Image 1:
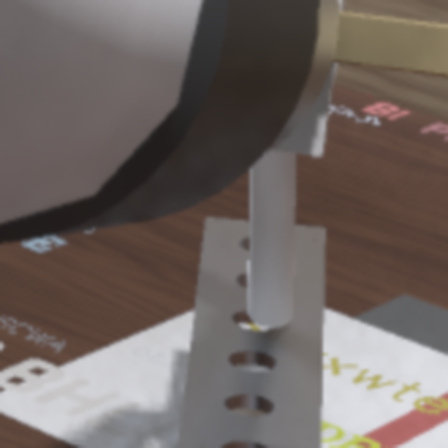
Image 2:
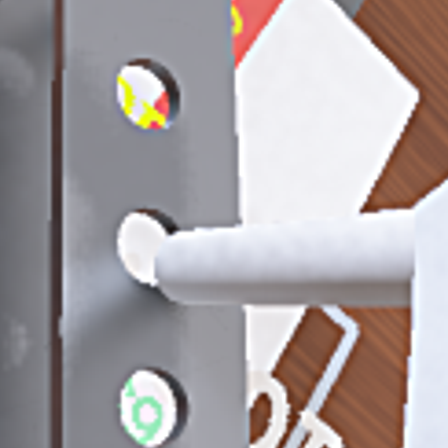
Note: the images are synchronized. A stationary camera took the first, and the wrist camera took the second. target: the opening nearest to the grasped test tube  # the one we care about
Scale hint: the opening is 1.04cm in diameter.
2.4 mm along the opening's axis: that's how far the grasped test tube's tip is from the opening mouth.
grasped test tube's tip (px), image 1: x=270, y=316
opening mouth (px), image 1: x=255, y=319
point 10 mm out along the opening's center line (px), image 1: x=259, y=278
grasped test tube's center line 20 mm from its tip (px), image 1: x=271, y=238
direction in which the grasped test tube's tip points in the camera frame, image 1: [-0.01, 0.83, 0.55]
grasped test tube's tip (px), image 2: x=182, y=267
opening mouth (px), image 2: x=152, y=246
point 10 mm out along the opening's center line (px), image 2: x=192, y=230
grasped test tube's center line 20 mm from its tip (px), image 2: x=263, y=265
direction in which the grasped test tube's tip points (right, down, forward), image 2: [-0.47, 0.20, 0.86]
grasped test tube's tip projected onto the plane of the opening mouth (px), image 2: x=172, y=271
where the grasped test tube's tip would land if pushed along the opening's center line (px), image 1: x=269, y=326

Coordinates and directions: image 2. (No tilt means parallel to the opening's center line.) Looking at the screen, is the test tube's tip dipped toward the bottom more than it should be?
No

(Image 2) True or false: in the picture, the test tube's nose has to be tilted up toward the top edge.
False

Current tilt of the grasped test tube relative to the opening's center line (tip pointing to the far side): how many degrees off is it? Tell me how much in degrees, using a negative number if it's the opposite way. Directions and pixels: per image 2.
7

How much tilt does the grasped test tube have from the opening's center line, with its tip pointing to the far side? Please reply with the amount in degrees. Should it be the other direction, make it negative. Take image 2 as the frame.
7

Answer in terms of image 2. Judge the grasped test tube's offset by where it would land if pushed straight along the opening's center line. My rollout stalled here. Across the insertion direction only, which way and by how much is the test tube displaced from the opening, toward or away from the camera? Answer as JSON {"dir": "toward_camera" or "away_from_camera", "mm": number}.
{"dir": "away_from_camera", "mm": 1.9}

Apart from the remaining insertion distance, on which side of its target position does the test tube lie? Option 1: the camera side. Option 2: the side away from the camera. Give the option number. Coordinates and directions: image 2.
2

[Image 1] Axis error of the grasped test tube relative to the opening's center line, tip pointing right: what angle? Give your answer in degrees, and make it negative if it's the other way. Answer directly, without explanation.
4

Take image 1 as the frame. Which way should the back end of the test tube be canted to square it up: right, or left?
It should be canted right.

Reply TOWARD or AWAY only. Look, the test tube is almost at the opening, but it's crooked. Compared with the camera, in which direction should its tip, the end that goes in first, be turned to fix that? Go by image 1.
TOWARD

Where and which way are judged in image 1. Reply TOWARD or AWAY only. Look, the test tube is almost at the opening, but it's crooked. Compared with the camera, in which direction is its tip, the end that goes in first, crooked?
AWAY
